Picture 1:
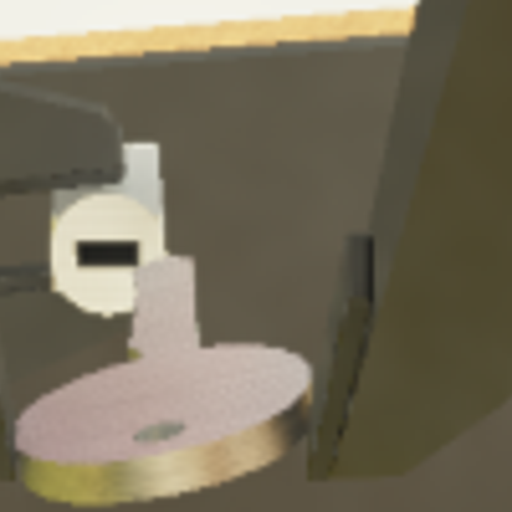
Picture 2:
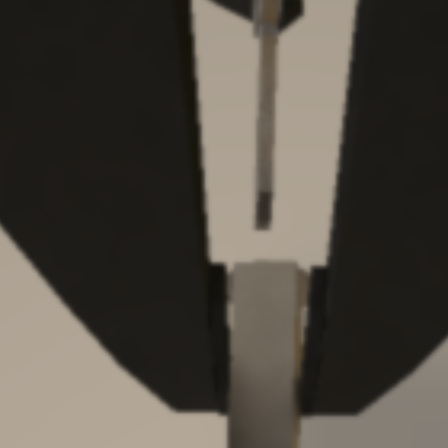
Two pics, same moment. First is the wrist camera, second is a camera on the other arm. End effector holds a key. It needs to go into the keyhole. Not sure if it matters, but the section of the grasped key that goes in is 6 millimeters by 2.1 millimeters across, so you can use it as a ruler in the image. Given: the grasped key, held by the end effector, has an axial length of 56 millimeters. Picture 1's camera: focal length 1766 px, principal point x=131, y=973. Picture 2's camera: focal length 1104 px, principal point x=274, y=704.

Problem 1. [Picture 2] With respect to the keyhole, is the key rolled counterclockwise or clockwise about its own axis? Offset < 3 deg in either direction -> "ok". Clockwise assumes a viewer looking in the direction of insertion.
Counterclockwise

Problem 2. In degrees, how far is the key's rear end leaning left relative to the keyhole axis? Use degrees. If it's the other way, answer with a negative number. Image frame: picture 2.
0

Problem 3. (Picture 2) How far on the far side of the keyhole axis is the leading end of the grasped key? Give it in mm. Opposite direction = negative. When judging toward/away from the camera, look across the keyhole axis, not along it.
5.7

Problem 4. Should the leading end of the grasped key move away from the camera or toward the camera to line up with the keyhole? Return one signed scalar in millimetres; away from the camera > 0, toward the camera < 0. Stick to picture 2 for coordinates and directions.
-5.7

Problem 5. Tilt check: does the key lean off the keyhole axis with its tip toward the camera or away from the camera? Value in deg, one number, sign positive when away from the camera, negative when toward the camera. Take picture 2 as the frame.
1

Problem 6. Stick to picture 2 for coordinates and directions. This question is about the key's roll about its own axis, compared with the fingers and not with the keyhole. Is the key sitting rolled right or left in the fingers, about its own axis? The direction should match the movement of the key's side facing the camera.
Right
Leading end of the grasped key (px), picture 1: x=163, y=268
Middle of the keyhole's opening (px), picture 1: x=107, y=254
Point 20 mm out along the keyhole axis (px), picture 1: x=106, y=309
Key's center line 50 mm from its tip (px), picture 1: x=163, y=445
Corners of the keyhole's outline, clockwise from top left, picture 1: x=75, y=240, x=140, y=240, x=140, y=268, x=75, y=269
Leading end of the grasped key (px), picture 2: x=262, y=226
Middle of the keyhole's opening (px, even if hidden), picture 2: x=269, y=289
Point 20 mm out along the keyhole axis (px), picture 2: x=274, y=149
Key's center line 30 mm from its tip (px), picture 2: x=268, y=30
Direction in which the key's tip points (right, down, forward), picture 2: [-0.03, 0.98, -0.19]
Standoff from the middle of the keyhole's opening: 12.9 mm
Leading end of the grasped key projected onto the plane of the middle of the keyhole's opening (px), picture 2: x=259, y=314
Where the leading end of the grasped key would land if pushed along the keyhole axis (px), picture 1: x=161, y=235
